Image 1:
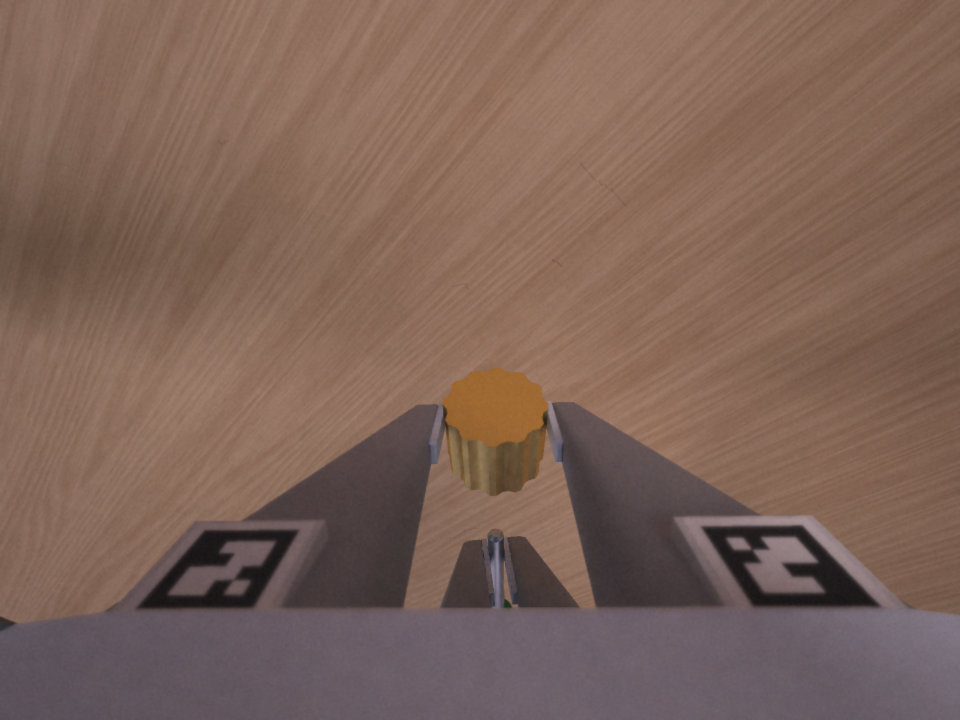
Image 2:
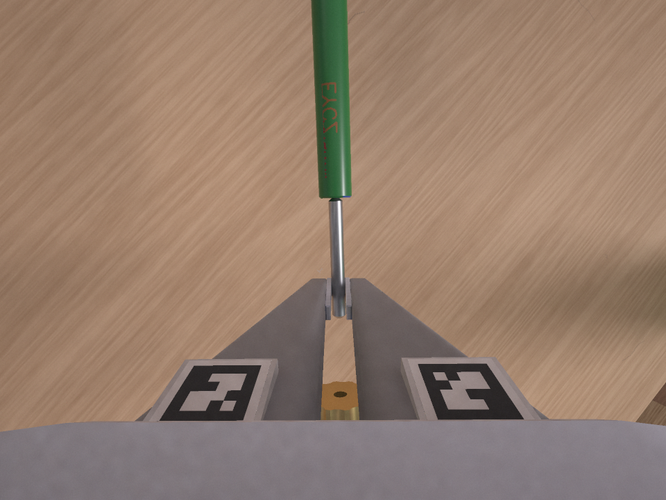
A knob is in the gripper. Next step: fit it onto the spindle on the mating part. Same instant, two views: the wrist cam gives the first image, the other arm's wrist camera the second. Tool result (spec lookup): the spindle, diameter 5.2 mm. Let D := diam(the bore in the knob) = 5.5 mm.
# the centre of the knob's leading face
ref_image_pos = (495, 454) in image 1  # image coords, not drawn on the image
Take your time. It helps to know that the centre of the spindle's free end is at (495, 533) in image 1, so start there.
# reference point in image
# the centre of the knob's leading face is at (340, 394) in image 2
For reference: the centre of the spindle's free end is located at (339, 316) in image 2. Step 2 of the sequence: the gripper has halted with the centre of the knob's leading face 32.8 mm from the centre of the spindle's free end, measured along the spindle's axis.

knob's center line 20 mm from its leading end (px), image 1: (495, 406)
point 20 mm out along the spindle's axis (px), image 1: (494, 489)
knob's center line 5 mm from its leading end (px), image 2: (340, 406)
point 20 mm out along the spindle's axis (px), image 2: (340, 365)
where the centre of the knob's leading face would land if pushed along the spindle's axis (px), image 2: (337, 315)
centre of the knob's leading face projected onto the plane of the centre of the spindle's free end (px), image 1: (497, 529)
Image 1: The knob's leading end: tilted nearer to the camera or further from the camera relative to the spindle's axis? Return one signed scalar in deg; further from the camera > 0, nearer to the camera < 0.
10
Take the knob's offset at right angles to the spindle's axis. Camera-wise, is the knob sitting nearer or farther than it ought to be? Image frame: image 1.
farther
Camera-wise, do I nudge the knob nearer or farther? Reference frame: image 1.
nearer
